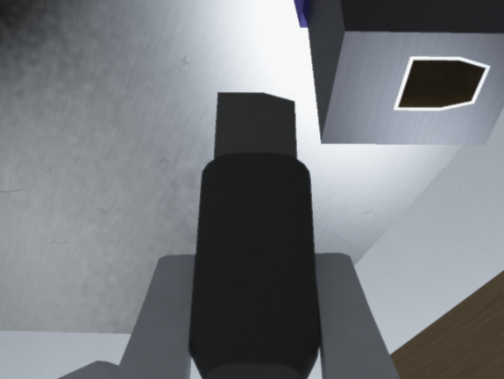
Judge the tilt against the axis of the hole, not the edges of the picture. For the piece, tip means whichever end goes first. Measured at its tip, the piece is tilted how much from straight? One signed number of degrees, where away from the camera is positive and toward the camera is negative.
+7.6°
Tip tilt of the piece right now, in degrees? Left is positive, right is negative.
-1.6°
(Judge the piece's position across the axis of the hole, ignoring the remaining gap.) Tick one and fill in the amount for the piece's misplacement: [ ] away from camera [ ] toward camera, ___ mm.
Toward camera, 9.1 mm
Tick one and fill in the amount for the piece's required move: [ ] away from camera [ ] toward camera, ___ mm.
Away from camera, 9.1 mm
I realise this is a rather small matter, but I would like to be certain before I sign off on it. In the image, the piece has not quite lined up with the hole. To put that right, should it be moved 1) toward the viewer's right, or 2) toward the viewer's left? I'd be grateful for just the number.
1
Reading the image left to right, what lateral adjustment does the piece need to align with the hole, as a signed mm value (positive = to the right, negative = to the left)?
+37.5 mm
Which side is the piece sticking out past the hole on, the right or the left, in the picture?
left
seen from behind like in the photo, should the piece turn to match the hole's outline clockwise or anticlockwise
clockwise
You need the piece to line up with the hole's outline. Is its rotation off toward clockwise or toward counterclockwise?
It's off toward counterclockwise.
